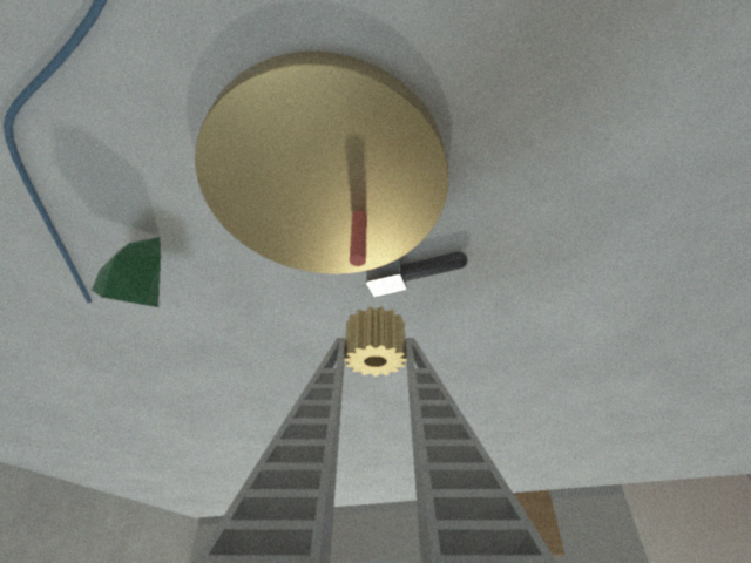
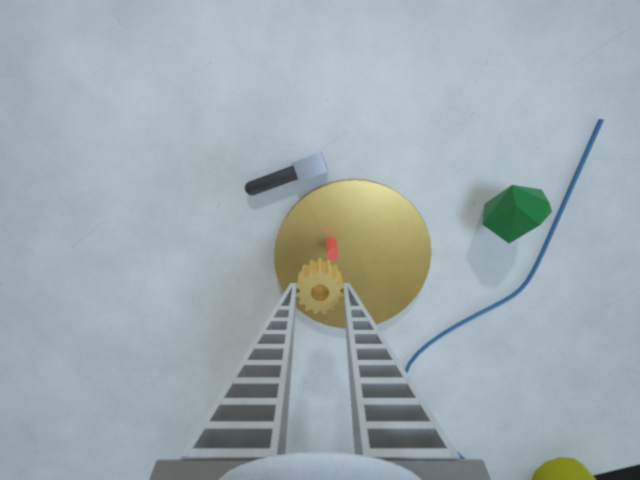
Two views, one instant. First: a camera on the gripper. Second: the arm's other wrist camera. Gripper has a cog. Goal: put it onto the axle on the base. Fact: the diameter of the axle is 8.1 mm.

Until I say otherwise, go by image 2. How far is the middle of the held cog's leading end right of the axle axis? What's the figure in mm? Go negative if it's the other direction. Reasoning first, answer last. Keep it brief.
Leading end at x=319, y=278, axle at x=332, y=255
Gap along the axis ≈ 36.5 mm
Pushed straight on, it lands at x=319, y=256
Its miss has a component of 12.7 px left
Scale that way ≈ 1.5 px/mm
Offset = 12.7 / 1.5 = 8.5 mm
=> -8.5
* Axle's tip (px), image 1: x=357, y=260
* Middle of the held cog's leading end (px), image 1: x=375, y=323
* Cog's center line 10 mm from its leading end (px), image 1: x=375, y=344
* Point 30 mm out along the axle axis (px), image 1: x=355, y=312
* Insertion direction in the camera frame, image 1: [0.00, -0.77, 0.64]
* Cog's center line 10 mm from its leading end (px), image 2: x=319, y=286
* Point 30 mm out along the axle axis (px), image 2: x=334, y=272
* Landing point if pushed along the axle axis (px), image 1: x=375, y=259
